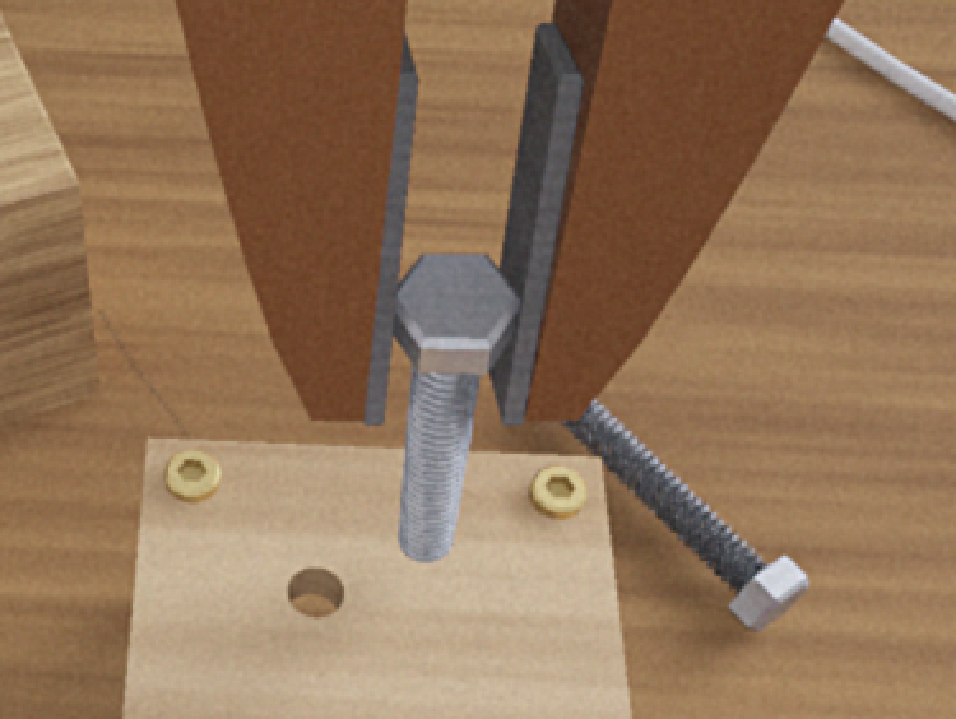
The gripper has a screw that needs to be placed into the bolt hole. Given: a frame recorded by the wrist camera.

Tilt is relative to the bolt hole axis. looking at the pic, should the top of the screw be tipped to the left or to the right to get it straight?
right
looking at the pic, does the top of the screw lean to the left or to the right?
left
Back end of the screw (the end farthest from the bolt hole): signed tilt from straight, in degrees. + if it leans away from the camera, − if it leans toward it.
-4°
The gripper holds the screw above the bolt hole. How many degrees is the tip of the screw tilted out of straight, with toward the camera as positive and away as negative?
-4°
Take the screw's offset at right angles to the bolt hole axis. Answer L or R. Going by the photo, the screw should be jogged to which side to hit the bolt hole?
L
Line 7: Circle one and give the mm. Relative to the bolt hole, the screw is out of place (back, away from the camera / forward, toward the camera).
Back, away from the camera, 6 mm
